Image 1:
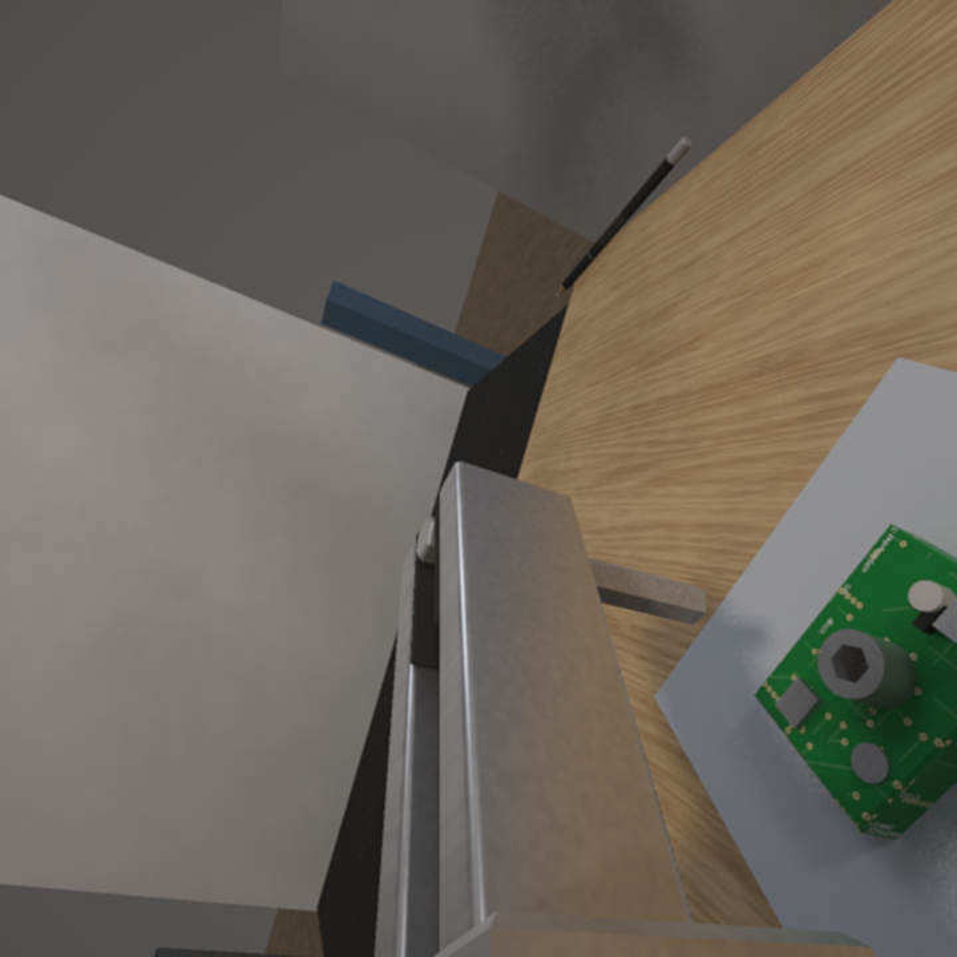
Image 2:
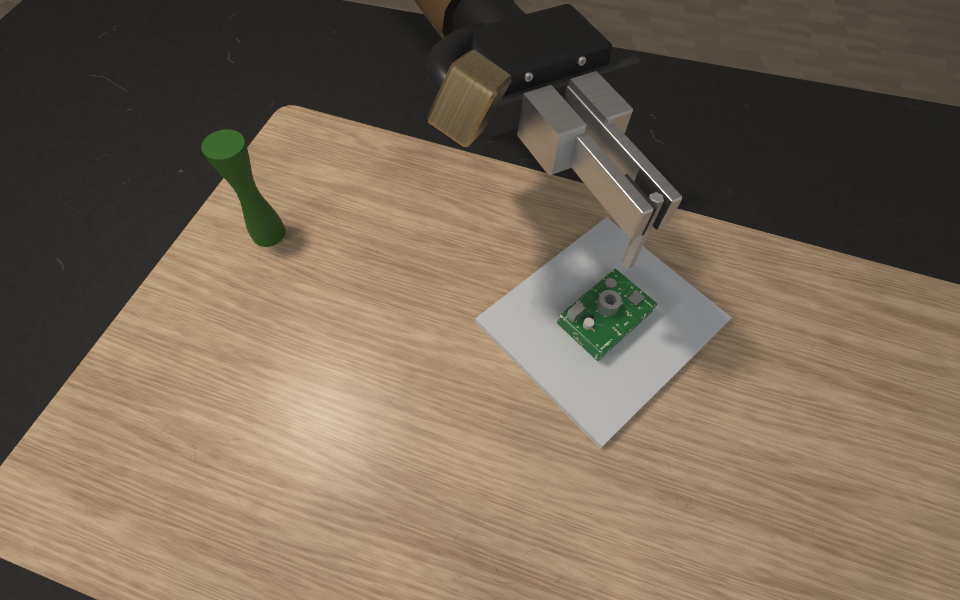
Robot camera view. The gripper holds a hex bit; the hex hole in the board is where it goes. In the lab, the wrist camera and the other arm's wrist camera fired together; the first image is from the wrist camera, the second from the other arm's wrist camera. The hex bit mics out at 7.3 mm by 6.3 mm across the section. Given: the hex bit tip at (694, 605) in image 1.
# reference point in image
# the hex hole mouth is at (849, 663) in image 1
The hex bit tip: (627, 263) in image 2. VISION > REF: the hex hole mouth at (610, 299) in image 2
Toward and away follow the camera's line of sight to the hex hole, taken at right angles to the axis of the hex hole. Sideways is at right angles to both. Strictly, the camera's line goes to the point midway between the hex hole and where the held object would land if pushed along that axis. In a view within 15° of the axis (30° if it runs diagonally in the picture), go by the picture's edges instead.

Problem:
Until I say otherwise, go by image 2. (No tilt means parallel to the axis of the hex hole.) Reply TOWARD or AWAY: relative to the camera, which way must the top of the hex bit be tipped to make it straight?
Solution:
TOWARD
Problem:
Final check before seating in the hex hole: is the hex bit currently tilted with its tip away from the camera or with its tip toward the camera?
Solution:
It is tilted with its tip 3° toward the camera.
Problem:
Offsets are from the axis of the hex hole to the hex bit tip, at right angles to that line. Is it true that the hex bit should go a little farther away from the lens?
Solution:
Yes
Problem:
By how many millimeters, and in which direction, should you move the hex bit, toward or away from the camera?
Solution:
1.5 mm away from the camera
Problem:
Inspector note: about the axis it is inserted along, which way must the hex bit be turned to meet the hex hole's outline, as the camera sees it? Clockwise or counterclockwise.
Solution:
counterclockwise
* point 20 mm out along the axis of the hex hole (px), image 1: (777, 640)
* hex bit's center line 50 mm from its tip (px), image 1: (439, 541)
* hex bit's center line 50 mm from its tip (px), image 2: (655, 200)
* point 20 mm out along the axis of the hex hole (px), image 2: (618, 282)
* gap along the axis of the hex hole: 0.0415 m
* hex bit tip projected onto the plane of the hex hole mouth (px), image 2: (609, 301)
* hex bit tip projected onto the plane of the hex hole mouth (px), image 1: (852, 656)
